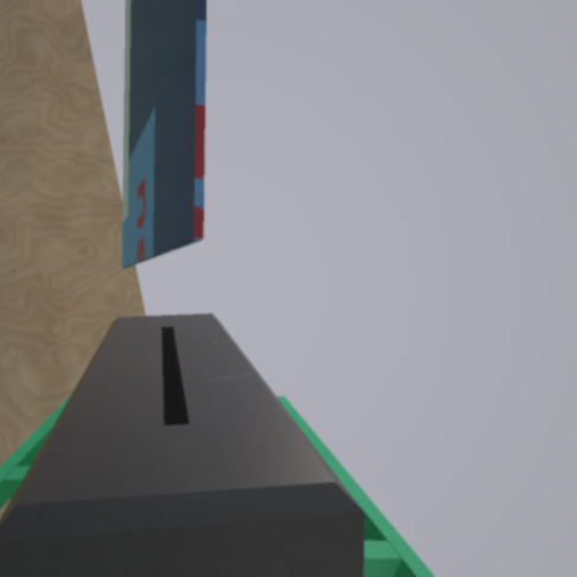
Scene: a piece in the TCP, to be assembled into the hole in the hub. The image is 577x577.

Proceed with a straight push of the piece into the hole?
No. Swing the piece's rear end 3 degrees to the left and 6 degrees nearer to the camera, pivoting on its tip. Turn it 11 degrees clockwise, as seen from its rear end. Move the piece 3 mm to the right and 9 mm further from the camera. Then slide it straight in.
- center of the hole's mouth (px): (170, 357)
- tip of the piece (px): (146, 260)
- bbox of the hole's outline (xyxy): [161, 326, 189, 425]
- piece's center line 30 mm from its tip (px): (149, 53)
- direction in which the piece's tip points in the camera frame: [-0.01, 1.00, -0.01]
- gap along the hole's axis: 17 mm
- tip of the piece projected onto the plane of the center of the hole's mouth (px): (150, 373)
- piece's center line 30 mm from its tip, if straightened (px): (138, 41)
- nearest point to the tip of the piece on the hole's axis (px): (167, 257)
